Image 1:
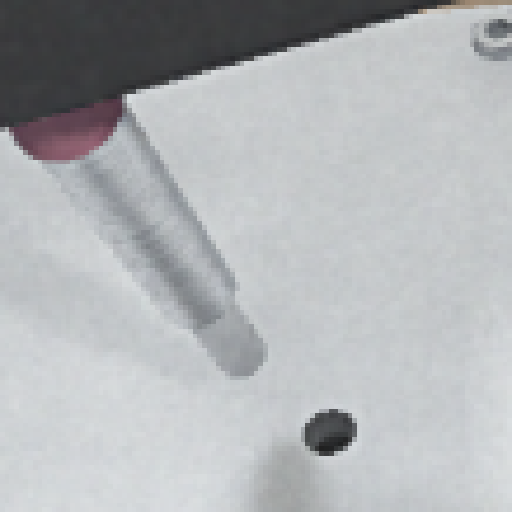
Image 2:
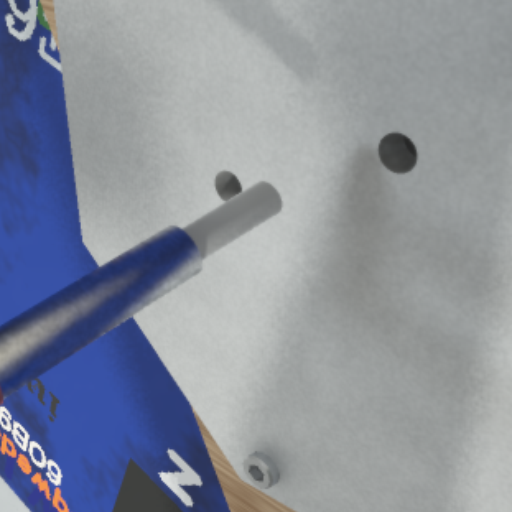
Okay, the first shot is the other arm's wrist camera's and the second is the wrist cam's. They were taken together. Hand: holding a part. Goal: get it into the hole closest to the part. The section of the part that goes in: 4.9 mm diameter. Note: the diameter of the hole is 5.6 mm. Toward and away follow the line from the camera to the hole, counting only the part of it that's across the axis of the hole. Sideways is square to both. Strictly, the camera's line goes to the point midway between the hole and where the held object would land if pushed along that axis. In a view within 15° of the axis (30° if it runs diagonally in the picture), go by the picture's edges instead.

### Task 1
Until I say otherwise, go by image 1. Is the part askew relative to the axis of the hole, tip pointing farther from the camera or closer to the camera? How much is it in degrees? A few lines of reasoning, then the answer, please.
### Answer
If it were straight, the part would be seen about 38° from end-on
It's seen about 31° from end-on
Its tail end leans 38 - 31 = 7° closer to the camera, so its tip points farther from the camera
Final answer: 7° farther
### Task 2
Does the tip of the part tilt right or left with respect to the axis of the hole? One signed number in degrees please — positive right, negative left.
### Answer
9
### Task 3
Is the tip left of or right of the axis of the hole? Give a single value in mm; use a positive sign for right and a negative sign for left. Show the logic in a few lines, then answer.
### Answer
Tip at [242, 356], hole at [329, 432]
Gap along the axis ≈ 16.0 mm
Pushed straight in, it lands at [271, 446]
Its miss has a component of 60.1 px left
Scale that way ≈ 9.9 px/mm
Offset = 60.1 / 9.9 = 6.1 mm
Final answer: -6.1
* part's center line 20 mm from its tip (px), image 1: [174, 260]
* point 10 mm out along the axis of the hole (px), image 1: [314, 377]
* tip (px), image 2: [269, 196]
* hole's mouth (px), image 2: [397, 153]
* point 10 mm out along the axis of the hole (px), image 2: [341, 182]
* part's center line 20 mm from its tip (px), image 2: [143, 274]
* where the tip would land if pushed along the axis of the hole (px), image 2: [356, 151]
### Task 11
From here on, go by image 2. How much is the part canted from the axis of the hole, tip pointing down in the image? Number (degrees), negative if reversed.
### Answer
-4
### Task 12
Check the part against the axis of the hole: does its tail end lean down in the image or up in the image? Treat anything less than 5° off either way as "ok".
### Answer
ok
